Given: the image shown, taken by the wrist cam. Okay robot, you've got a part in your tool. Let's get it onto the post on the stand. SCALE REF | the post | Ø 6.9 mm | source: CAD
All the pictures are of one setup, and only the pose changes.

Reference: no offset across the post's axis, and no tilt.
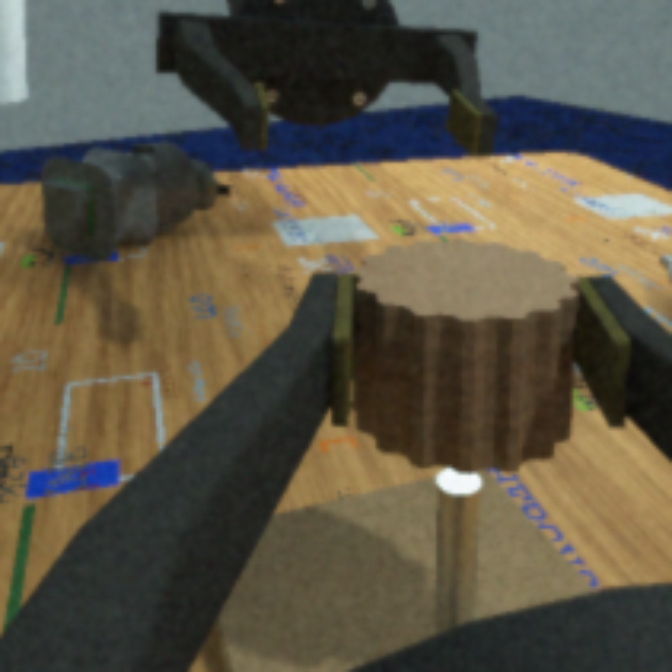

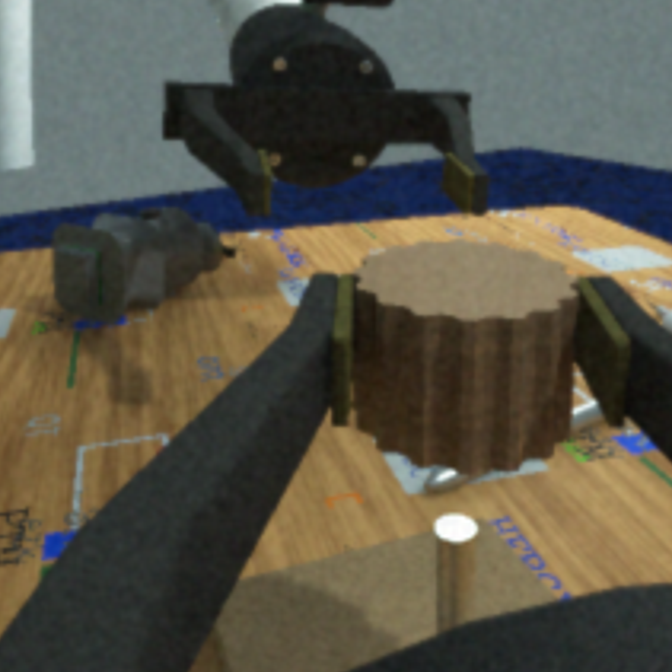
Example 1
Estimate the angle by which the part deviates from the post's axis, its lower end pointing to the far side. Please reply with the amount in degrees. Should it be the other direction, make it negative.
4
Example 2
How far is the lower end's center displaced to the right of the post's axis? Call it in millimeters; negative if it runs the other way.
1
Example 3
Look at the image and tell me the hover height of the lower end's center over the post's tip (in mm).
25 mm
